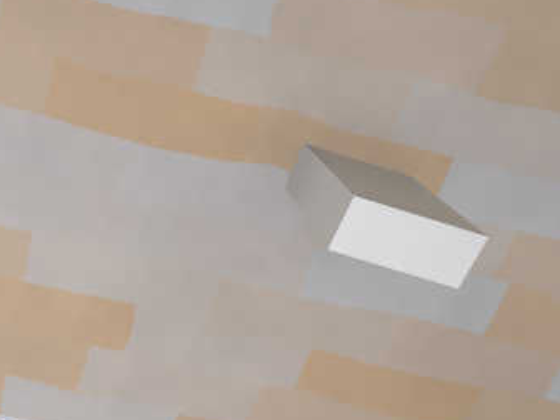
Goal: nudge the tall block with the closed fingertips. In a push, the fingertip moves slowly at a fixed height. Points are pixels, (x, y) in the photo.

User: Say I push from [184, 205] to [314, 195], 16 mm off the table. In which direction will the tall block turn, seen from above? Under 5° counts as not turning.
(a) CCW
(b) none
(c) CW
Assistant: b
